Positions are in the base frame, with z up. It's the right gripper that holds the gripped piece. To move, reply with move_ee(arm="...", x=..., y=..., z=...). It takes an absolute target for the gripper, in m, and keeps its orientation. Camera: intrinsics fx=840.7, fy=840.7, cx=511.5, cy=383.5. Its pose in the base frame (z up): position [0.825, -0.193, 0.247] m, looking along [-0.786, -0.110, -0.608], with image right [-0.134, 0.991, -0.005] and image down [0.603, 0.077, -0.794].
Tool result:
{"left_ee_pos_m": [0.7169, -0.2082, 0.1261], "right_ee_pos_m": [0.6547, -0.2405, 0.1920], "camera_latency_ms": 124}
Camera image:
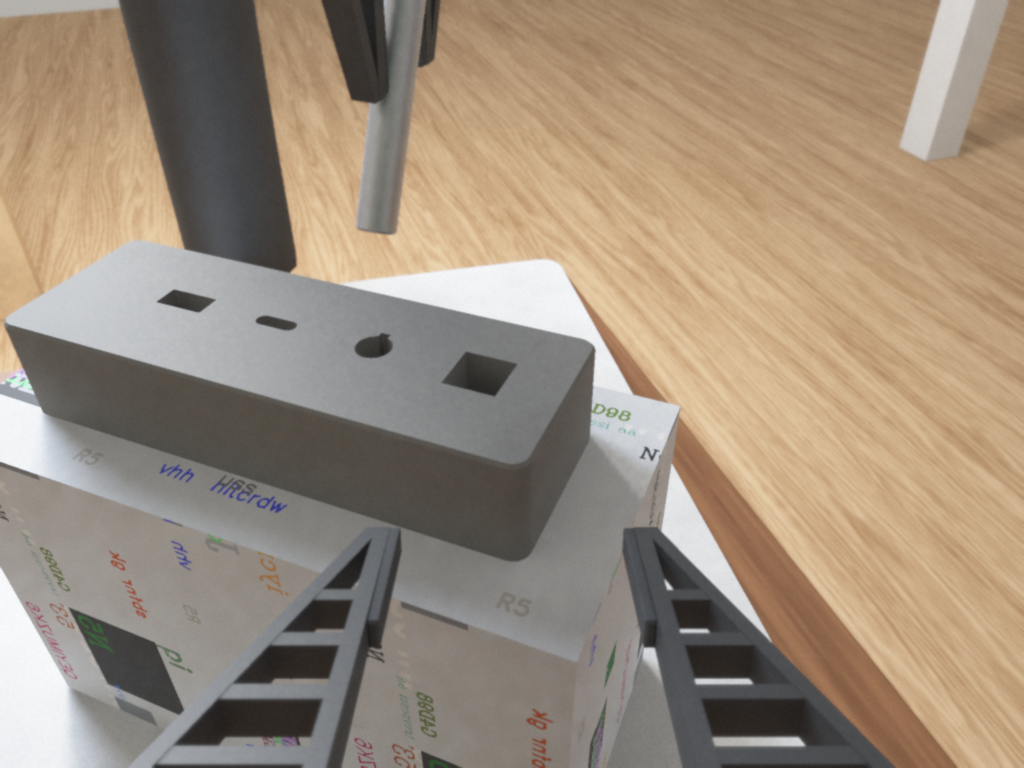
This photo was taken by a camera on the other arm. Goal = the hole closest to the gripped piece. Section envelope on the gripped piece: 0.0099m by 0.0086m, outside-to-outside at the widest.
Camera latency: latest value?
124 ms

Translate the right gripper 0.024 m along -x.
move_ee(arm="right", x=0.6307, y=-0.2405, z=0.1920)

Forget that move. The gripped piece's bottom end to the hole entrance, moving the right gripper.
move_ee(arm="right", x=0.6555, y=-0.2439, z=0.1630)
